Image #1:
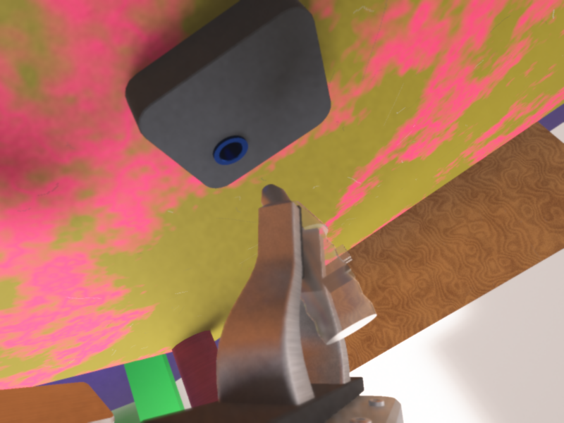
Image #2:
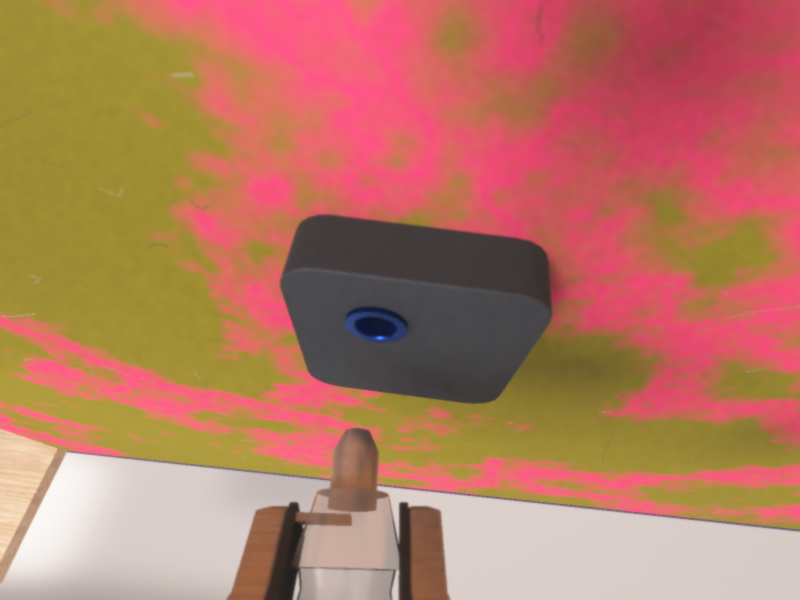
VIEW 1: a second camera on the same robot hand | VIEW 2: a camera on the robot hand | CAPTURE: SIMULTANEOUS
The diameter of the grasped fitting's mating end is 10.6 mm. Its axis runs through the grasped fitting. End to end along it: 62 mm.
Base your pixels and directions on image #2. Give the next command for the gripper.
Swing the grasped fitting's back end 6° to the left, pivoting on its tip. Move the grasped fitting 5.3 mm toward the viewer. Then guide it straight in.
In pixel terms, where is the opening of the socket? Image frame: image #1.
(231, 152)
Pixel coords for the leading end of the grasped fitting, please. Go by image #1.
(268, 189)
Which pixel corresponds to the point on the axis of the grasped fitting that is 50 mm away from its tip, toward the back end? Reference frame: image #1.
(332, 296)
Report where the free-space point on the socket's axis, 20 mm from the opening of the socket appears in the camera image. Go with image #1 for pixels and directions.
(251, 185)
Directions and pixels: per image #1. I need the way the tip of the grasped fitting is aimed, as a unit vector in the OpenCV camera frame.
[-0.45, -0.75, 0.48]
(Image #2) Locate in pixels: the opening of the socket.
(375, 328)
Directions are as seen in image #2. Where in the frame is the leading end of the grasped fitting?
(357, 431)
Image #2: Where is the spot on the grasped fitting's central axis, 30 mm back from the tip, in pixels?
(346, 580)
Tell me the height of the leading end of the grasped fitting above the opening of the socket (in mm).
25.3 mm
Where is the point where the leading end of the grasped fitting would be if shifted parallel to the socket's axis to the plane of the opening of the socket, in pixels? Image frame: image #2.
(373, 337)
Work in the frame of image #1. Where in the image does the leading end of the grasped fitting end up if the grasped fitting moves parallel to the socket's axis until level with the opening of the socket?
(241, 146)
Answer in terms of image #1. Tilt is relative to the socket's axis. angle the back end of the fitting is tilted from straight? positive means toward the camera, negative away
+6°
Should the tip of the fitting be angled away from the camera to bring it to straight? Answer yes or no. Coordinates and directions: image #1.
no
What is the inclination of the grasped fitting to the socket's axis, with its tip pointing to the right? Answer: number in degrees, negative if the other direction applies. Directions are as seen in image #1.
1
